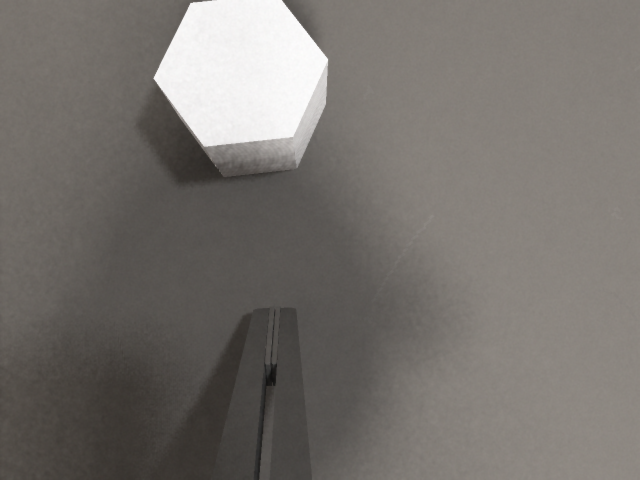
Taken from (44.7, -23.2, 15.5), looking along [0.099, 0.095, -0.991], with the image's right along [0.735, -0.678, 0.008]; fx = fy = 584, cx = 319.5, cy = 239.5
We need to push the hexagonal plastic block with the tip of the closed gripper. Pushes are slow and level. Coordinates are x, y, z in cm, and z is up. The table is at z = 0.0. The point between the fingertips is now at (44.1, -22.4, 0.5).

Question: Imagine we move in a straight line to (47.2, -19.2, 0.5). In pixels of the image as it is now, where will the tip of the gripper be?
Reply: (283, 143)

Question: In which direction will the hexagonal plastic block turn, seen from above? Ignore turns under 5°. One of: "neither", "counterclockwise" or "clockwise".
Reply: counterclockwise
